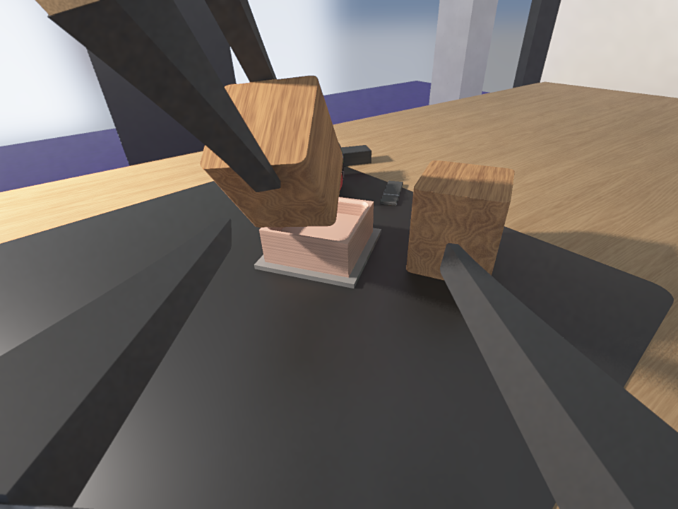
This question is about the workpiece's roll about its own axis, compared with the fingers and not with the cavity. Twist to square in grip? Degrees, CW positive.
-9°

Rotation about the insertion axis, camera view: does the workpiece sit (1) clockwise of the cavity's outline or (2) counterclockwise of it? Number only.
2

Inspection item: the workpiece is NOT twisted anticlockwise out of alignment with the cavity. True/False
False

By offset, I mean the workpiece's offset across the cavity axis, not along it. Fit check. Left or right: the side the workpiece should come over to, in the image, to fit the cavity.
Right

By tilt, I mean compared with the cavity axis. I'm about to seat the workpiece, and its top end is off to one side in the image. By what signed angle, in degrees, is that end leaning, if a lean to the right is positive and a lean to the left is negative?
-14°

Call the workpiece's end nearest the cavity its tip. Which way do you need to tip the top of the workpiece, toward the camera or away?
away

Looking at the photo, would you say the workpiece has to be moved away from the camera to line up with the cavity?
Yes
